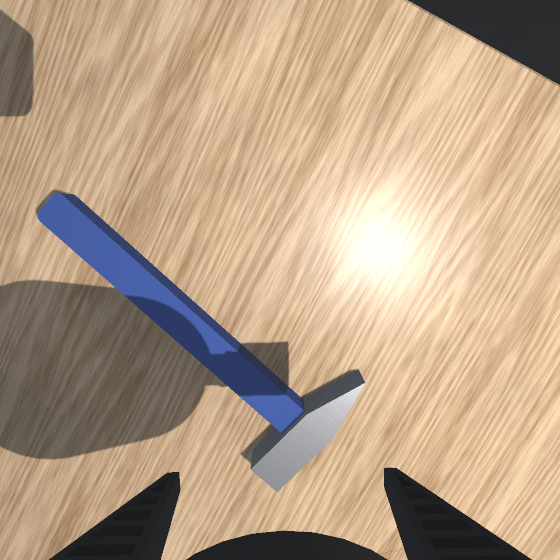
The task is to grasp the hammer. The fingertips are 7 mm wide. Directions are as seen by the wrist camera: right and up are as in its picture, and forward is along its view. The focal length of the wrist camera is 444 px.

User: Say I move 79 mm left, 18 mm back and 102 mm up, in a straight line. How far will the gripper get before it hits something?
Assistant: All the way

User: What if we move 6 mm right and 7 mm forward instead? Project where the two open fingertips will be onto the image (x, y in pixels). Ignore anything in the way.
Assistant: [203, 472] and [397, 468]

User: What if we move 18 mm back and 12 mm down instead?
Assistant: [166, 550] and [398, 545]
